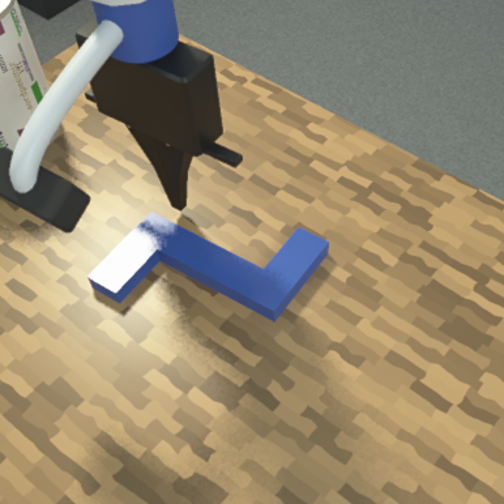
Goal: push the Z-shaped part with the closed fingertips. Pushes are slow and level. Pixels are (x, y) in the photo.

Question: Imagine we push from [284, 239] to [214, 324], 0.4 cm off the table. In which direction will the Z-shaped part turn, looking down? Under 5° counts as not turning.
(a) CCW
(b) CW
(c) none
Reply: b
